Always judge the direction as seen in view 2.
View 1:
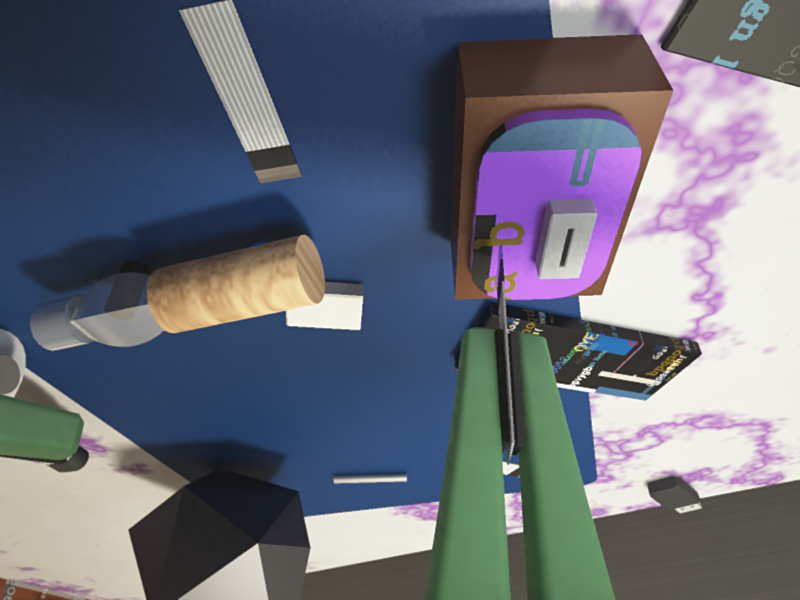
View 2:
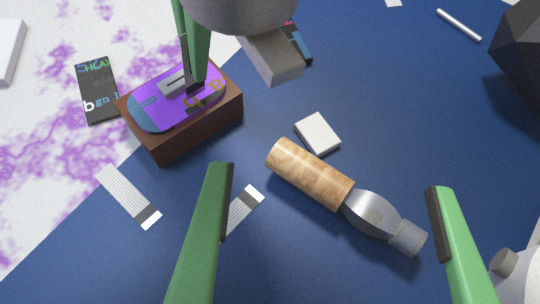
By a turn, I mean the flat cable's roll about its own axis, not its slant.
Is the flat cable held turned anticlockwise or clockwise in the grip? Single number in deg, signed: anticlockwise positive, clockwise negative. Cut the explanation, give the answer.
11
